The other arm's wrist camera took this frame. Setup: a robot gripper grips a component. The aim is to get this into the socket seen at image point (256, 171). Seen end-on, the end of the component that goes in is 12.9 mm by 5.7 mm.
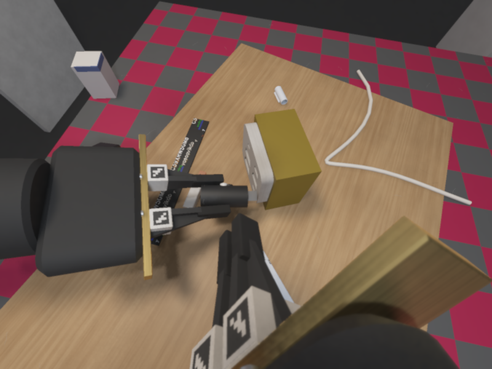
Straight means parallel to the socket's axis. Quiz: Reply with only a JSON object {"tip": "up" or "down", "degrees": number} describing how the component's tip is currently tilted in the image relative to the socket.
{"tip": "down", "degrees": 11.5}

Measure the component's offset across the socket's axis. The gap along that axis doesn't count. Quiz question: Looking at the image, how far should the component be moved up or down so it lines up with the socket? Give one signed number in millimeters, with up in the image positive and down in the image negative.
+24.5 mm

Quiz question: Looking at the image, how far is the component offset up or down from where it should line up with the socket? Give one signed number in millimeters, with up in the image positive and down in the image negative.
-24.5 mm

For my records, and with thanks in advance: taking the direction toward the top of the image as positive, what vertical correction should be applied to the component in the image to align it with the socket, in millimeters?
+24.5 mm
